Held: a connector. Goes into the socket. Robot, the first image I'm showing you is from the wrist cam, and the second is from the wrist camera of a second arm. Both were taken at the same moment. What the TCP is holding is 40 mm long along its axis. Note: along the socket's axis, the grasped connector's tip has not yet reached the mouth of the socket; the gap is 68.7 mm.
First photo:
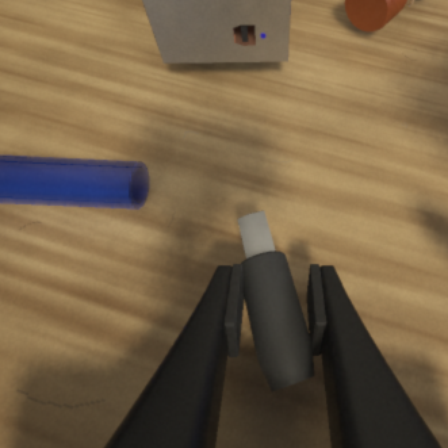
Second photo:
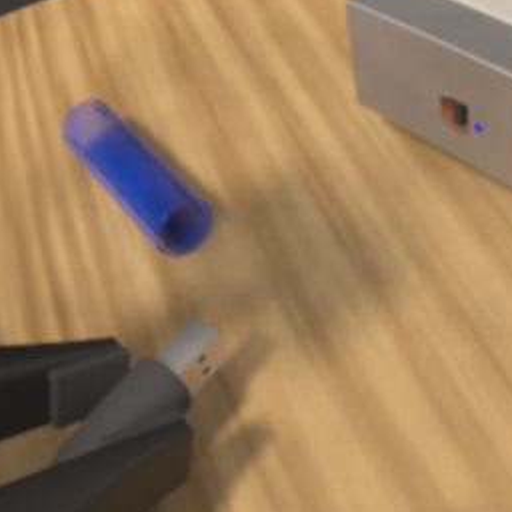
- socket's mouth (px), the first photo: (244, 35)
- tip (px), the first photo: (251, 219)
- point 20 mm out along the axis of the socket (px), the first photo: (245, 73)
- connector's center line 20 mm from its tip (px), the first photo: (269, 291)
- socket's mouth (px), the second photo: (454, 114)
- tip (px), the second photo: (208, 335)
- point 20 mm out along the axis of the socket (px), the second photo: (388, 162)
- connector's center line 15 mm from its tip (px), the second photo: (156, 392)
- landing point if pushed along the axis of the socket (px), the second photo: (455, 146)
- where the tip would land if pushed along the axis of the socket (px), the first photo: (246, 55)
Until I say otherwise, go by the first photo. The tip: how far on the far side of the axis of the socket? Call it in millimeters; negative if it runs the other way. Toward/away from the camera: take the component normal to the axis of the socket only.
8.8
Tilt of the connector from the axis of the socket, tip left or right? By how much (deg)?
11 degrees left
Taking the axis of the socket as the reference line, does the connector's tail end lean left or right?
right
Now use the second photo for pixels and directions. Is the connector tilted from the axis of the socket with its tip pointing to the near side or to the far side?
far side
